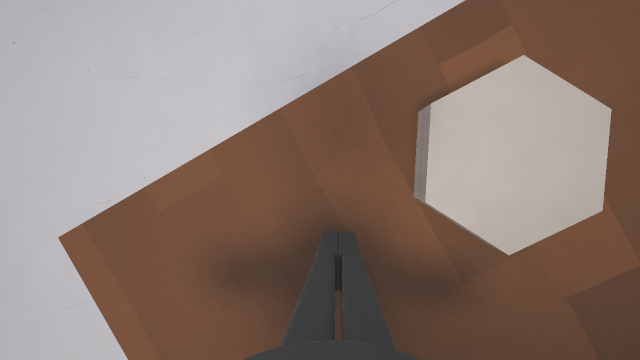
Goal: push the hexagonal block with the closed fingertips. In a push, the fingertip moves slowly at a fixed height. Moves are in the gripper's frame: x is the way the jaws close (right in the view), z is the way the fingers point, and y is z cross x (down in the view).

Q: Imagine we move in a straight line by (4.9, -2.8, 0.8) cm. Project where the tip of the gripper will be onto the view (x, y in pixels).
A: (441, 190)

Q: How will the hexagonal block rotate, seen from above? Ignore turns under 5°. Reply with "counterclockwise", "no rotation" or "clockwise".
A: no rotation
